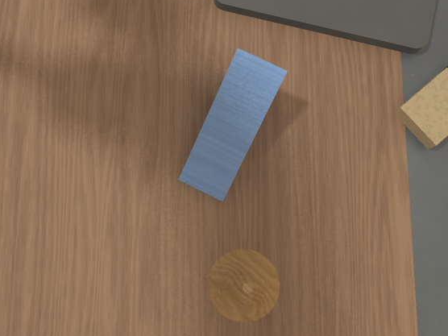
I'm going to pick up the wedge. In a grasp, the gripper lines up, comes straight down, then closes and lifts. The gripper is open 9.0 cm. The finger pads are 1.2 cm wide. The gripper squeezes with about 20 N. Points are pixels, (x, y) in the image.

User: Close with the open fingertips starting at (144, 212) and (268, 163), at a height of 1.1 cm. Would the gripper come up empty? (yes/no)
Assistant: yes
